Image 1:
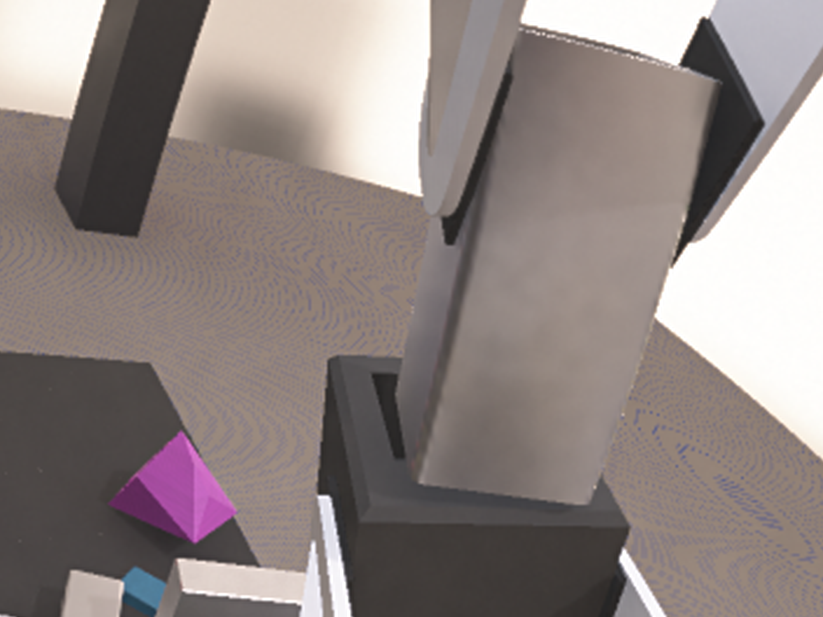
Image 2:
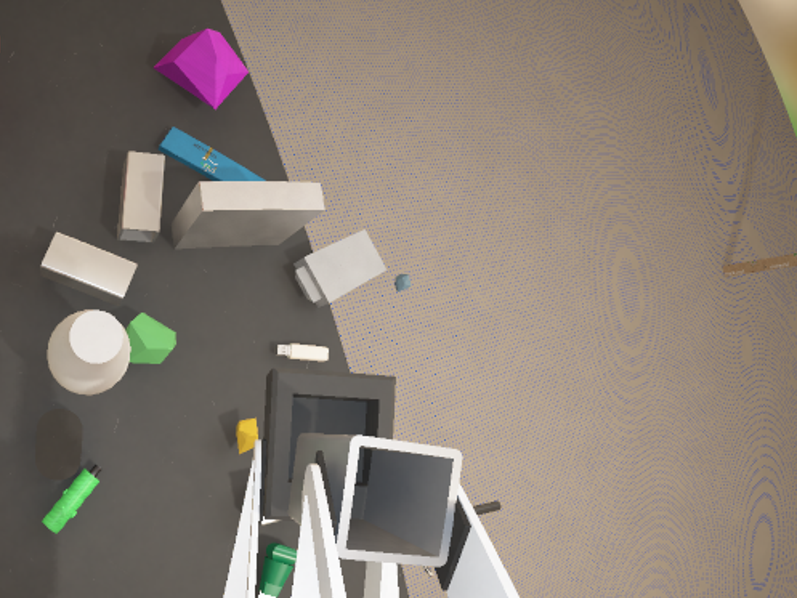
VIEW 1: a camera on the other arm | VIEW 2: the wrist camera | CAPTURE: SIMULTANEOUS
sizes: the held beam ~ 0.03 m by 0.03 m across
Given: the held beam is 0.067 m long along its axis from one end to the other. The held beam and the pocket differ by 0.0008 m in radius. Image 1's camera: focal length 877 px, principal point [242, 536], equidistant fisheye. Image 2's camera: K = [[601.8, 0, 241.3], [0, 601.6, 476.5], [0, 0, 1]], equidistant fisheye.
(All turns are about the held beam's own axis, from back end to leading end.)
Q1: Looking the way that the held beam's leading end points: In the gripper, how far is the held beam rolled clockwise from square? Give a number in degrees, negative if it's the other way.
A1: +4
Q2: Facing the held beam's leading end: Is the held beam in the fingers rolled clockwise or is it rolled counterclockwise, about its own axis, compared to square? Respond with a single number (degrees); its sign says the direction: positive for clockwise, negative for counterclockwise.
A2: -4
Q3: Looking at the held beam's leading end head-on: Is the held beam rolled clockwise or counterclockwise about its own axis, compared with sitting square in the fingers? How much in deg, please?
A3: counterclockwise, 4°
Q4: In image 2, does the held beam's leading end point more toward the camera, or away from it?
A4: away
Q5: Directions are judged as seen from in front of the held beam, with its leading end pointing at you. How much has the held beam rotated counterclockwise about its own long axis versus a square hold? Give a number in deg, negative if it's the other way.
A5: +4
